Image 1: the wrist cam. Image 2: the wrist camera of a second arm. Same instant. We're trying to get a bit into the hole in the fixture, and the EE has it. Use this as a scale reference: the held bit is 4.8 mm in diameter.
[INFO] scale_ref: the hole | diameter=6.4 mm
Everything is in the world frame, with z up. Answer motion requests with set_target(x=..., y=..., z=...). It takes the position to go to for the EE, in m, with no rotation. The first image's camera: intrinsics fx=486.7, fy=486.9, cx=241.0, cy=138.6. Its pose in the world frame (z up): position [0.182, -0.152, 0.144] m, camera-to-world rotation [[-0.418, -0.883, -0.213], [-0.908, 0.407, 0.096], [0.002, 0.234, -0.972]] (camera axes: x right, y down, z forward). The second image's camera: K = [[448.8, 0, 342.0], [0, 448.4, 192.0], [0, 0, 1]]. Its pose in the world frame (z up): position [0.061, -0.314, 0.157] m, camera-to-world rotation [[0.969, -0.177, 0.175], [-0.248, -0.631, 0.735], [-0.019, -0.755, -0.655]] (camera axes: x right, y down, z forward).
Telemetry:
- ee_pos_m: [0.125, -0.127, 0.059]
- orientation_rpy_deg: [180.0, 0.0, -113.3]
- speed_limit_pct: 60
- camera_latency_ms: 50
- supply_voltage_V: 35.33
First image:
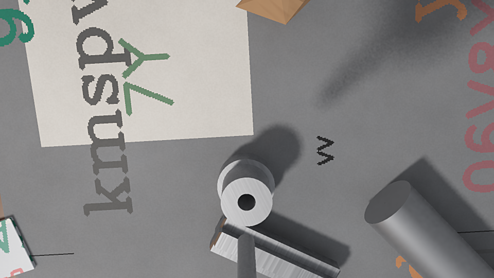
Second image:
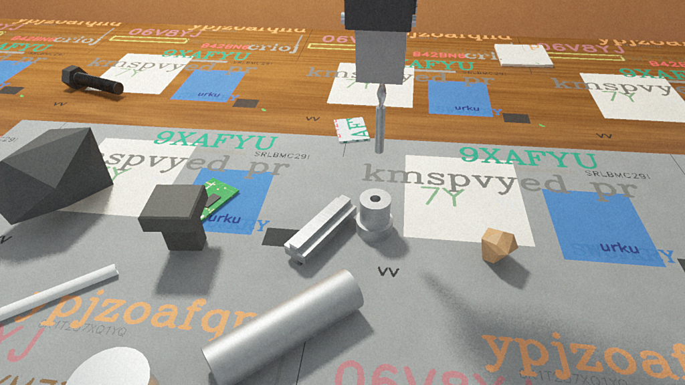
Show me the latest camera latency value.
50 ms
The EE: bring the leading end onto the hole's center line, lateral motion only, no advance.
set_target(x=0.124, y=-0.127, z=0.059)
